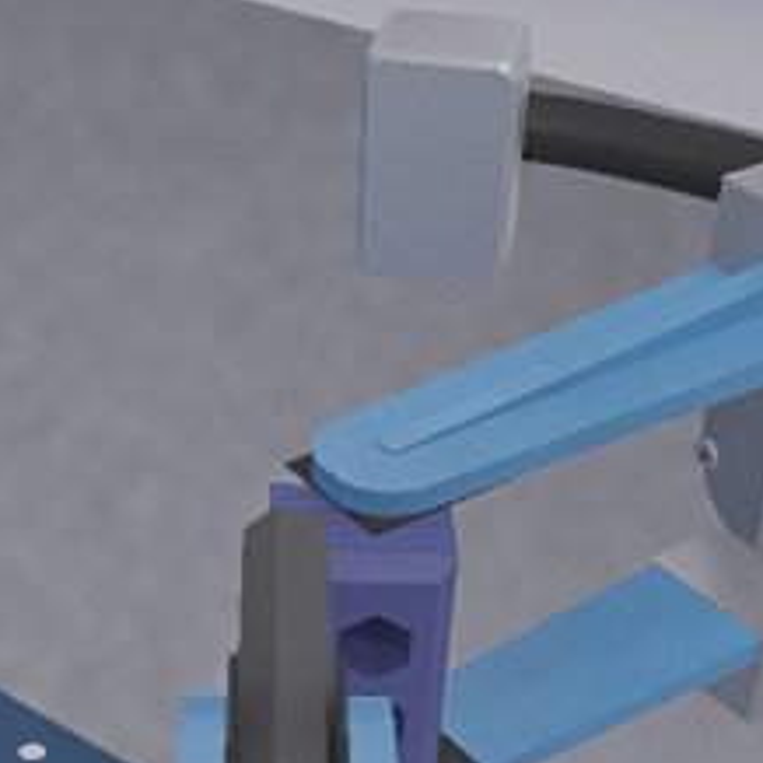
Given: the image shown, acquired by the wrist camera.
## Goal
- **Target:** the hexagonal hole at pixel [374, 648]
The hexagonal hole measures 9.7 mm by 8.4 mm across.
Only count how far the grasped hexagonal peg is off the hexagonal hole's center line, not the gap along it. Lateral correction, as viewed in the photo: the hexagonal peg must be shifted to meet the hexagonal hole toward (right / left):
Right
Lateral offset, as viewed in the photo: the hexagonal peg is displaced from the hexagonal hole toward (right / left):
Left
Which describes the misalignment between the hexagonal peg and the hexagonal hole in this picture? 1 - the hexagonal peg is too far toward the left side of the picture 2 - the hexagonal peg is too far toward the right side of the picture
1
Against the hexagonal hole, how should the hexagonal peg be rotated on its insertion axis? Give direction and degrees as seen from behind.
Clockwise 13°
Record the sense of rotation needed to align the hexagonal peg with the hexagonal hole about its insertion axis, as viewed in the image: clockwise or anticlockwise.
clockwise
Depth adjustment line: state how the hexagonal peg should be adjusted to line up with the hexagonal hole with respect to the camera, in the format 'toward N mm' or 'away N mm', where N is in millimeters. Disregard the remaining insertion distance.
away 32.3 mm
